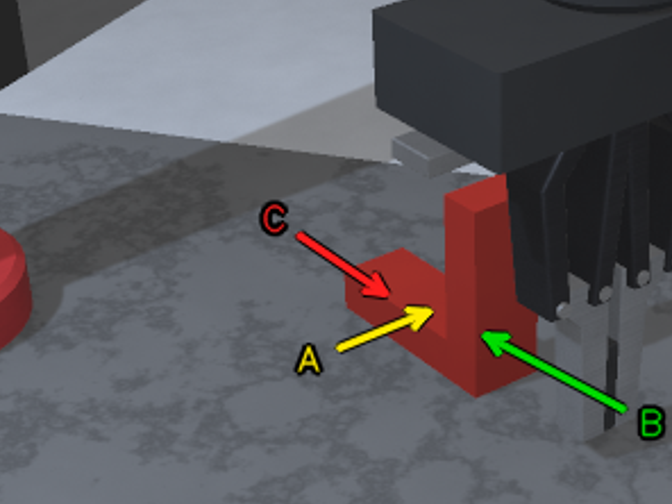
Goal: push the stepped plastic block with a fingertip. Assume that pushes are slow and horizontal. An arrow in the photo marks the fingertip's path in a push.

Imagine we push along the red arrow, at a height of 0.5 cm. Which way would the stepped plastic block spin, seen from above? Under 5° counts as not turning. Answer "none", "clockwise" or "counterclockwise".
none
